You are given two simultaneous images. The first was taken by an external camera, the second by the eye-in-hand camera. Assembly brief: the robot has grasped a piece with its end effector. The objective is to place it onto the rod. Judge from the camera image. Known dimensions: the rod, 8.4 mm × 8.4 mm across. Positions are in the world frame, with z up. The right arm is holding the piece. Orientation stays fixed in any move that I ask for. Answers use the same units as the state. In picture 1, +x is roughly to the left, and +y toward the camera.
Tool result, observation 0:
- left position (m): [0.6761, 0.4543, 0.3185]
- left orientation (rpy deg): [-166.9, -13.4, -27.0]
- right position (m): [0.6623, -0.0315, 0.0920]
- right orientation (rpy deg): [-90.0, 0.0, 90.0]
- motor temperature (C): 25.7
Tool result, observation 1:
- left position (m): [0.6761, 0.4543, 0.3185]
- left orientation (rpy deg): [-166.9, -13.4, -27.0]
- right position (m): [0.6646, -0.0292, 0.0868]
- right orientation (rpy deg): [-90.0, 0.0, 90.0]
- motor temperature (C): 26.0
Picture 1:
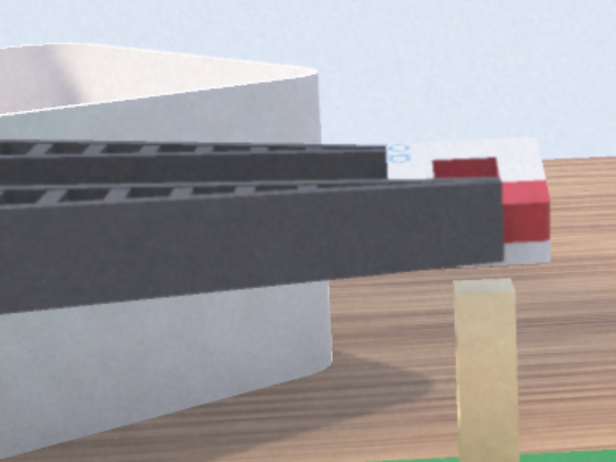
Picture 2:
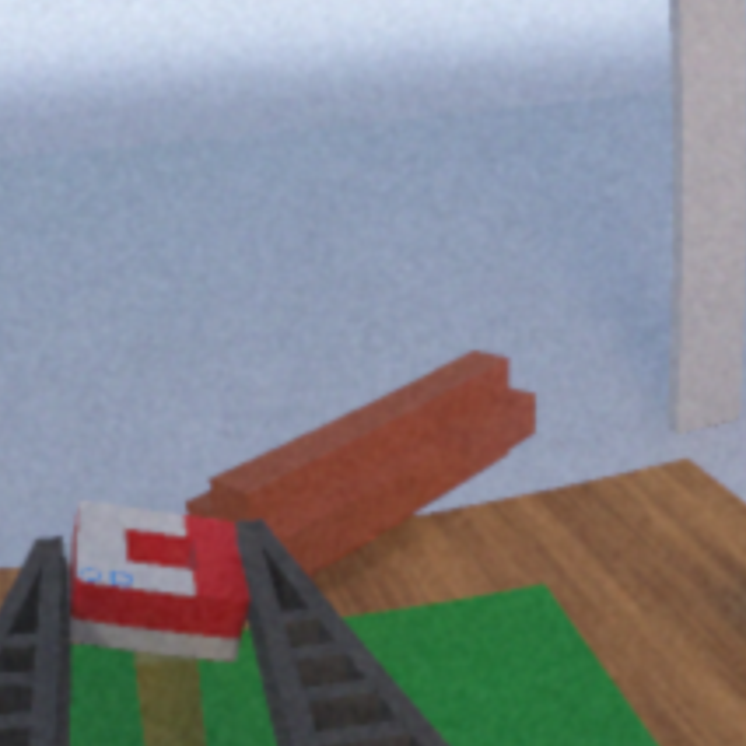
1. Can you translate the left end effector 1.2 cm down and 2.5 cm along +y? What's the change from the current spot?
[0.0000, 0.0250, -0.0120]
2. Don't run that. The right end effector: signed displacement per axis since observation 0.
[0.0023, 0.0023, -0.0052]
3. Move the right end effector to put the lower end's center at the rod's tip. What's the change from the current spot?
[-0.0020, 0.0017, -0.0075]
